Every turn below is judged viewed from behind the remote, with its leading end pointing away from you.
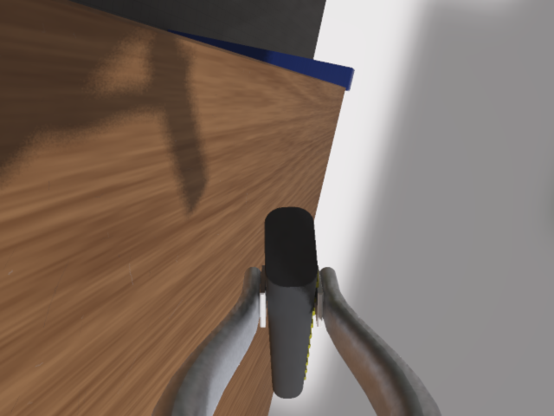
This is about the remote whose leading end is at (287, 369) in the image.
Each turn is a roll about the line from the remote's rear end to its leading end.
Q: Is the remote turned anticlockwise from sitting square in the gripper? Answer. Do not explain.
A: Yes
